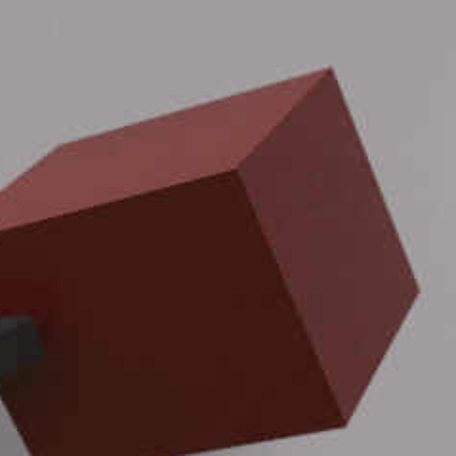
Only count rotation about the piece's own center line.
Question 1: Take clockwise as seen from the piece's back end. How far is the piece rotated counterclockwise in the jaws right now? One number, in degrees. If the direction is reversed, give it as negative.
-14
